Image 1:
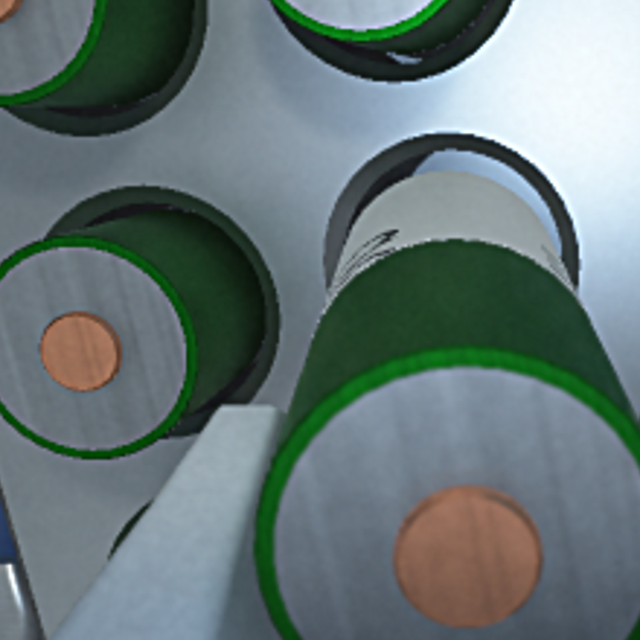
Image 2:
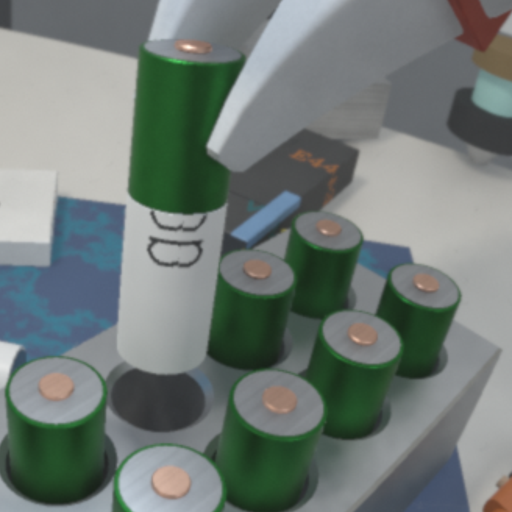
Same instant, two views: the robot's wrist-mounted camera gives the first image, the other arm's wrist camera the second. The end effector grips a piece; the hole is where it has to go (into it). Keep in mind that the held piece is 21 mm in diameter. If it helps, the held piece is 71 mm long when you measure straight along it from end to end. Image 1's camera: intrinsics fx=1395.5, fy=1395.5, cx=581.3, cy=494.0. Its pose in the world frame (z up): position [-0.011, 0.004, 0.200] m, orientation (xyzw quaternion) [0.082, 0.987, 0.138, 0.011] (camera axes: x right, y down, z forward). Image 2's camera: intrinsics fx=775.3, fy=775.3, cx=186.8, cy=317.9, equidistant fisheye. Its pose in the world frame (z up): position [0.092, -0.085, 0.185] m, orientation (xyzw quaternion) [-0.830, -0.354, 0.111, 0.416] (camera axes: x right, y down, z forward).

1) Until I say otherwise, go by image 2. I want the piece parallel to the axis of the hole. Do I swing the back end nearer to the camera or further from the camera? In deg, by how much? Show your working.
If it were straight, the piece would be seen about 49° from end-on
It's seen about 56° from end-on
Its back end leans 56 - 49 = 7° further from the camera, so its tip points nearer to the camera
=> Nearer, 7°

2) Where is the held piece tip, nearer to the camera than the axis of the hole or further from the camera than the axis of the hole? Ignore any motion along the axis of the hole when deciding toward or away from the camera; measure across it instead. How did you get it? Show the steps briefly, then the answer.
Tip at (161, 348), hole at (159, 391)
Gap along the axis ≈ 13.3 mm
Pushed straight in, it lands at (156, 389)
Its miss has a component of 2.4 px further from the camera
Scale that way ≈ 2.86 px/mm
Offset = 2.4 / 2.86 = 0.8 mm
=> Further

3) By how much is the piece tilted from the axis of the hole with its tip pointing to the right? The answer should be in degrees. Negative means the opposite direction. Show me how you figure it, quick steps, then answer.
Tip at (161, 348)
50 mm back along its center line: (182, 145)
If it were straight, that would be at (184, 157)
The difference has a component of 3.6 px to the left
At about 5.03 px/mm, that's 3.6 / 5.03 = 0.7 mm
Its back end leans asin(0.7 / 50) = 1° that way, so its tip points to the right
=> 1
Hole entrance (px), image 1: (451, 264)
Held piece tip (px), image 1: (450, 280)
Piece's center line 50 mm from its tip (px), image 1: (460, 433)
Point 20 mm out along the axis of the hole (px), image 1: (432, 289)
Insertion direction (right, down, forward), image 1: [0.00, -0.27, 0.96]
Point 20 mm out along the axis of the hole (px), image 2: (166, 329)
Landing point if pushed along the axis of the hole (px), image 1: (461, 264)
